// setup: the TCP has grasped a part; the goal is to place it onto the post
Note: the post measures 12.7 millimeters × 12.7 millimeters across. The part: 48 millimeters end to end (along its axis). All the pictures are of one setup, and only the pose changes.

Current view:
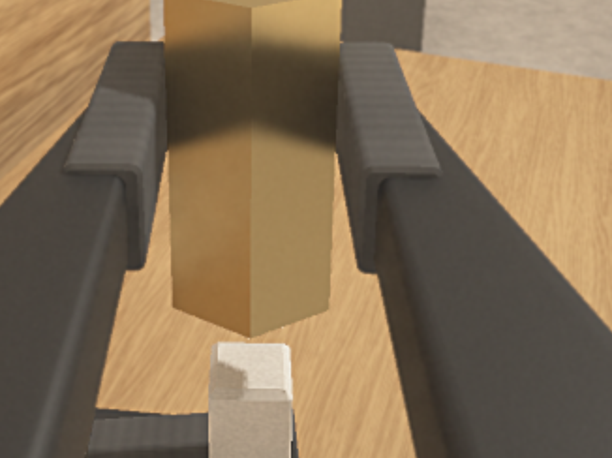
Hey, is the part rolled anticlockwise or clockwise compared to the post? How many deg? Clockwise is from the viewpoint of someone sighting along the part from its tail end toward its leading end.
0 degrees
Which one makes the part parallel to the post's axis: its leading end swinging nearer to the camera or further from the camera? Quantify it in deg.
0 degrees
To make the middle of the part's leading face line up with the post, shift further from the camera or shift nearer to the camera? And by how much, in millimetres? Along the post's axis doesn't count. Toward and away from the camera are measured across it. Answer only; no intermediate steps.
0 mm
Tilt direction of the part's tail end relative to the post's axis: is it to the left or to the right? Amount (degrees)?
0 degrees
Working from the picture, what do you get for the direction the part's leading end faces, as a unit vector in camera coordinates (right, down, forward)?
[0.01, 0.94, 0.34]

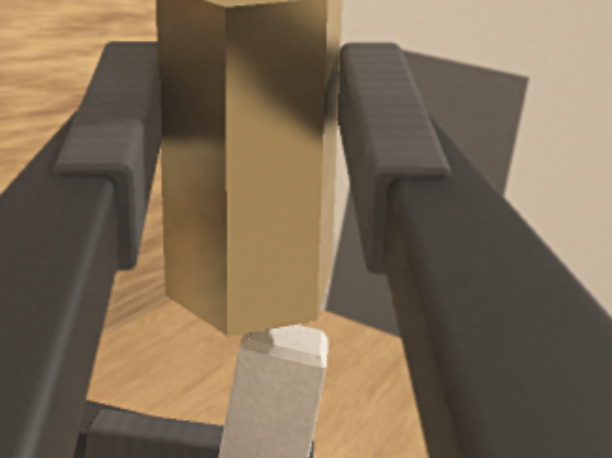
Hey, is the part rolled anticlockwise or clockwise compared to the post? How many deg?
6 degrees clockwise
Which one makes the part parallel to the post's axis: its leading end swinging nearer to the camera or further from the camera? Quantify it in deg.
19 degrees nearer
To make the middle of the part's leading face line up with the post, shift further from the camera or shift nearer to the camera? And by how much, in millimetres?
1 mm nearer
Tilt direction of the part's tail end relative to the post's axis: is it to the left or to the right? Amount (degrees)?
8 degrees left
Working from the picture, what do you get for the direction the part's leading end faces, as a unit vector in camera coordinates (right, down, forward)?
[0.01, 0.94, 0.34]

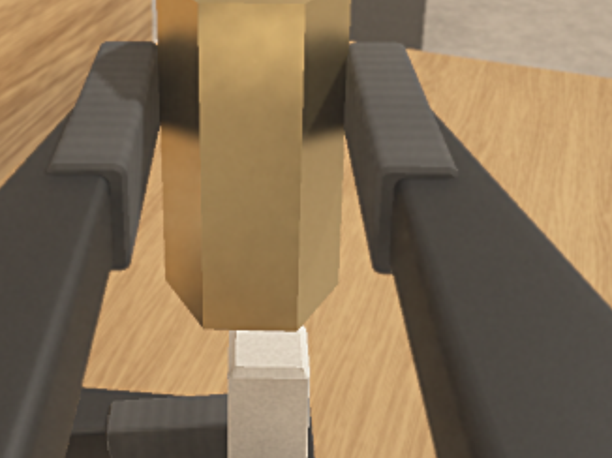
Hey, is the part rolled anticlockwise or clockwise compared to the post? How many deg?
29 degrees anticlockwise
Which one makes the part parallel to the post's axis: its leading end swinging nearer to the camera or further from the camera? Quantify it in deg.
0 degrees
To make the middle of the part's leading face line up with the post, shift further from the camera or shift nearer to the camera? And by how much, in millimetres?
4 mm further
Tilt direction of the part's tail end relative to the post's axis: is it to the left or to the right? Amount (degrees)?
0 degrees
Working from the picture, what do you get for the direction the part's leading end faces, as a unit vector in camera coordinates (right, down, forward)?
[0.01, 0.94, 0.34]

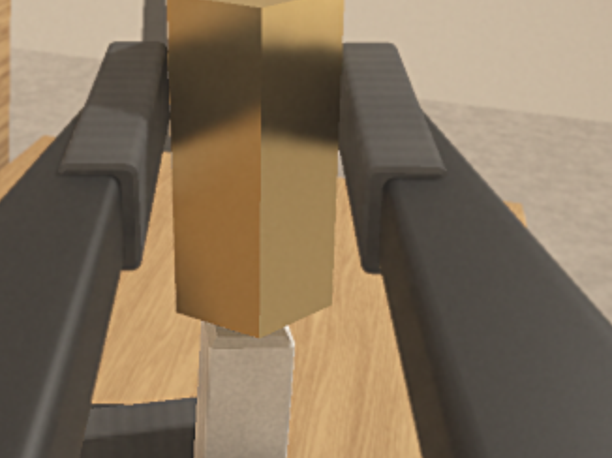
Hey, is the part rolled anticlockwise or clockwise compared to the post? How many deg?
3 degrees clockwise
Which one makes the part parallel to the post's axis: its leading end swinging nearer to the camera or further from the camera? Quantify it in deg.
9 degrees nearer
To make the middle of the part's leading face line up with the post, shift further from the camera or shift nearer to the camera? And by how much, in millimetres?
0 mm
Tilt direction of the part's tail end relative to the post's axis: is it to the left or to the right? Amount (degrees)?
3 degrees left
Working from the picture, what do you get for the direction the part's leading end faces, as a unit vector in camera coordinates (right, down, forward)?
[0.01, 0.94, 0.34]

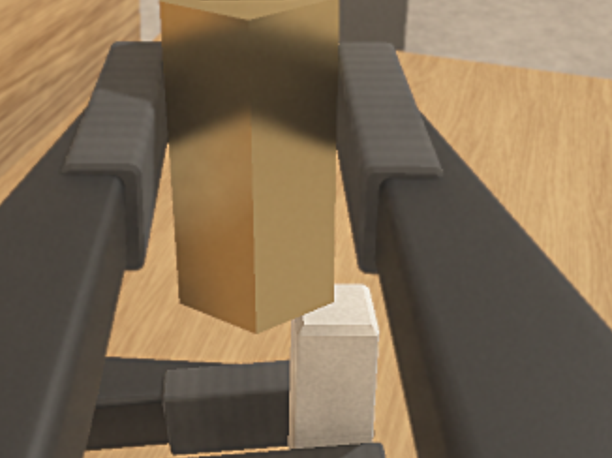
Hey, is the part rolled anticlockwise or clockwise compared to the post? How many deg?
1 degree clockwise
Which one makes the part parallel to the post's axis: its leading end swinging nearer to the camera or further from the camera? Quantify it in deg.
5 degrees nearer
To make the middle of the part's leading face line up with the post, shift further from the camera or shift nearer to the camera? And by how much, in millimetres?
4 mm further
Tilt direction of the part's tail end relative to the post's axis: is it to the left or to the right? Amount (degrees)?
1 degree left
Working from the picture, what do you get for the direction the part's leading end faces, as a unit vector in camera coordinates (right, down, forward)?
[0.04, 0.91, 0.40]

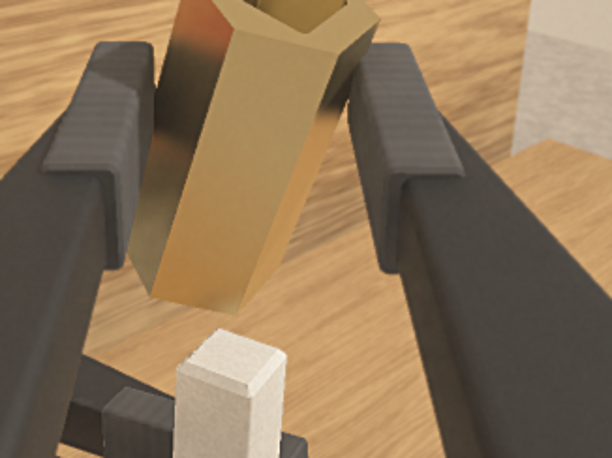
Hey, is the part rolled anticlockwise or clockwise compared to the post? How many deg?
2 degrees clockwise
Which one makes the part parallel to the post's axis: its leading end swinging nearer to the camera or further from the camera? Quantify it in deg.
18 degrees nearer
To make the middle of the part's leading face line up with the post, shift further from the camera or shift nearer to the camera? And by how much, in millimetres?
9 mm nearer
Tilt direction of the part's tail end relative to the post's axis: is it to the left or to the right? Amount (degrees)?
12 degrees right
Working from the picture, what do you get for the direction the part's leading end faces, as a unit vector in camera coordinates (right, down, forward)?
[-0.25, 0.82, 0.52]

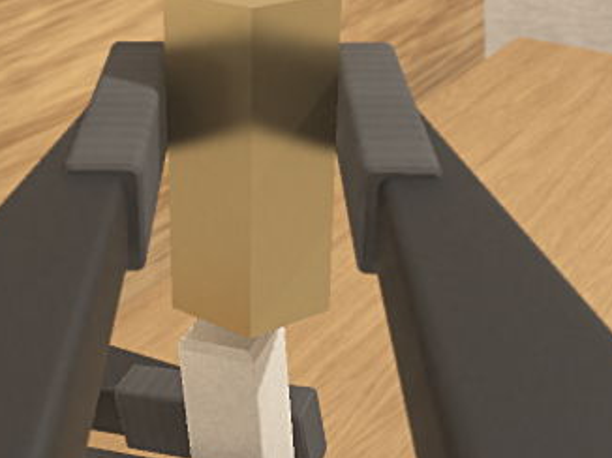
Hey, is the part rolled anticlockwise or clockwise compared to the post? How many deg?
22 degrees anticlockwise
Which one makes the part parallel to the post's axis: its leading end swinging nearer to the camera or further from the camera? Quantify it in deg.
2 degrees nearer
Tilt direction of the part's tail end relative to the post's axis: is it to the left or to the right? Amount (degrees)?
5 degrees right
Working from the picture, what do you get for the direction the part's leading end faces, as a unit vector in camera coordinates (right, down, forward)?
[0.01, 0.94, 0.34]

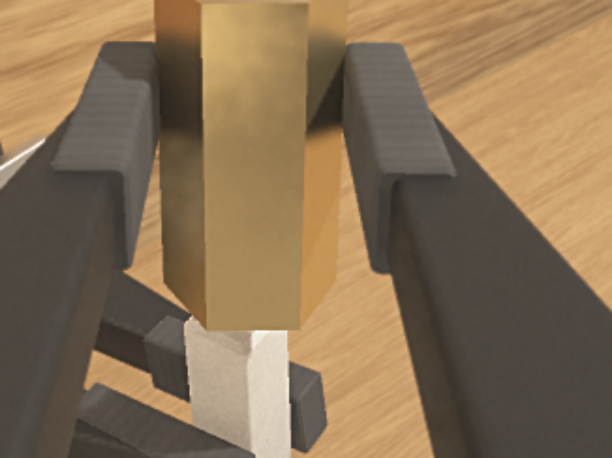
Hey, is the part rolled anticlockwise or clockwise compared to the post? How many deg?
7 degrees anticlockwise
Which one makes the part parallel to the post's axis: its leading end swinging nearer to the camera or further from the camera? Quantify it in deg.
4 degrees further
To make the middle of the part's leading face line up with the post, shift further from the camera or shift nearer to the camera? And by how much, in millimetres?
9 mm further
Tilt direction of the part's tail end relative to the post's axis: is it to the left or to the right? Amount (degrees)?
3 degrees right
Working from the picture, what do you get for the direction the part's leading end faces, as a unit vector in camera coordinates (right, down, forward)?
[0.01, 0.94, 0.34]
